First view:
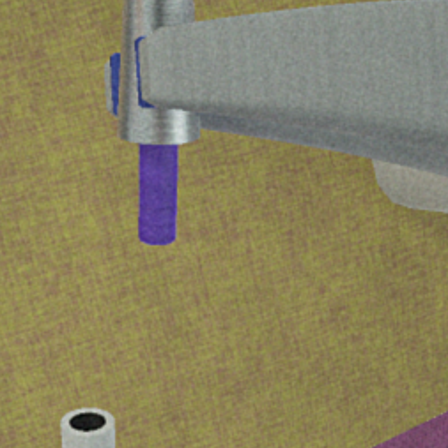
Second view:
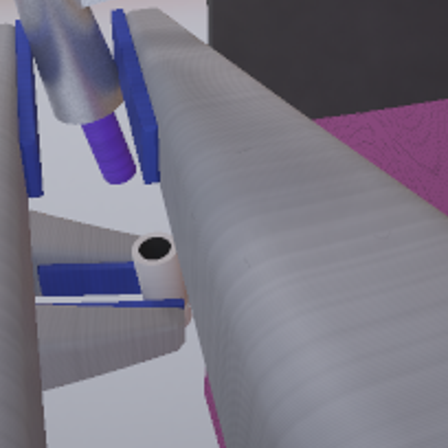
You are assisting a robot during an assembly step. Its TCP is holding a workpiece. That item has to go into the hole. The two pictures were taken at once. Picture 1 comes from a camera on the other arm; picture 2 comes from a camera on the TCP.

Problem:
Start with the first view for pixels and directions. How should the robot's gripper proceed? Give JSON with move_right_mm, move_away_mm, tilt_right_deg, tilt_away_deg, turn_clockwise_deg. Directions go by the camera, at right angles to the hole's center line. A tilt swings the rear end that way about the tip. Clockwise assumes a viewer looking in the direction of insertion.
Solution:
{"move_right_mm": -11.3, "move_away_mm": 0.2, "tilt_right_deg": -1, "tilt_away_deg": 7, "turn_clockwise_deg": 0}

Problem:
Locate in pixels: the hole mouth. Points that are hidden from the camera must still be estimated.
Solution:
(87, 421)

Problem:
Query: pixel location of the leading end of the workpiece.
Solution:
(157, 238)

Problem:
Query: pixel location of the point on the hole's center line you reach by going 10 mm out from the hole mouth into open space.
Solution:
(84, 367)

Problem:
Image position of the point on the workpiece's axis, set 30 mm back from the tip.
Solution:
(158, 27)

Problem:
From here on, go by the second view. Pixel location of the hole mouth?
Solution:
(154, 248)

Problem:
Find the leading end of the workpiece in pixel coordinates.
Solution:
(120, 173)

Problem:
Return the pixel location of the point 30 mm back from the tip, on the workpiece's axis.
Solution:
(56, 16)

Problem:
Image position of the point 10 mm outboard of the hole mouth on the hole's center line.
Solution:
(146, 212)

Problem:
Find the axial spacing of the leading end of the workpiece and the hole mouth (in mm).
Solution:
30 mm

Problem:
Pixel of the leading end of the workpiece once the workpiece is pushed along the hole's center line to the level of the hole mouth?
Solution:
(149, 293)

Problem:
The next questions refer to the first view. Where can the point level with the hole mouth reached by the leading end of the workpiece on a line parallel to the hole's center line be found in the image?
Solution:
(156, 420)
